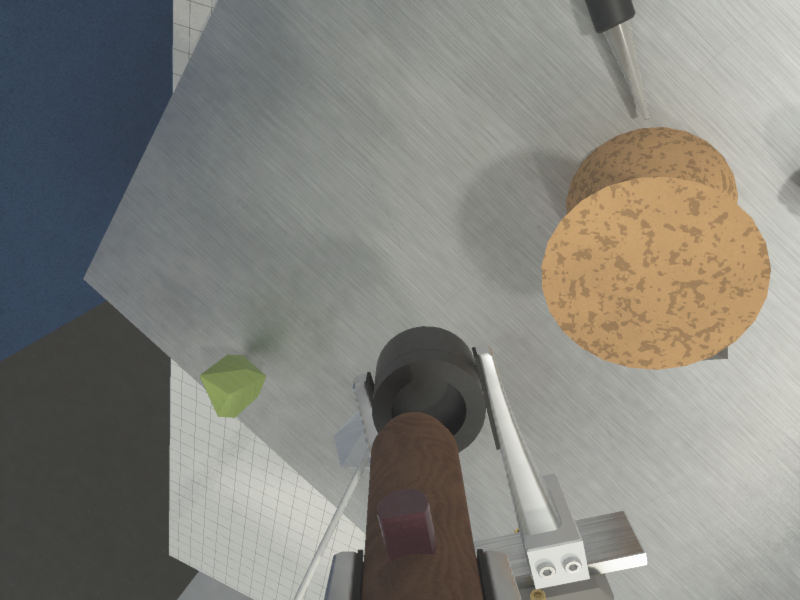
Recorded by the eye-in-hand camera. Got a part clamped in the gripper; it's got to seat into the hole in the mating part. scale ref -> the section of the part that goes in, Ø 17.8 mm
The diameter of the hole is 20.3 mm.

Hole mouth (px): (428, 411)
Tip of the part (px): (413, 441)
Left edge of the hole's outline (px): (391, 413)
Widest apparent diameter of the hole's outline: 75 px
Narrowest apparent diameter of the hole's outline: 65 px
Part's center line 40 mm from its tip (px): (419, 557)
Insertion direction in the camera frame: [0.01, -0.33, 0.94]
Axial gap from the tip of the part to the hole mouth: 11 mm
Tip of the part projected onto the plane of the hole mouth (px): (413, 418)
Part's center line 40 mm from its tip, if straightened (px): (417, 560)
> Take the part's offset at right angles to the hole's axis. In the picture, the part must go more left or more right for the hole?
More right
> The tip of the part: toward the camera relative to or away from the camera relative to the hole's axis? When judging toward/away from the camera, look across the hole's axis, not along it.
Away
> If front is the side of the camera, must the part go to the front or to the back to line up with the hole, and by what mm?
To the front, 2 mm.
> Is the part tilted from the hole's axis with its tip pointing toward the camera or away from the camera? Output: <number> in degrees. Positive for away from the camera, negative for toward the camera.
1
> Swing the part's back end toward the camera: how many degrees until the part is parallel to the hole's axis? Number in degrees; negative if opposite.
-1
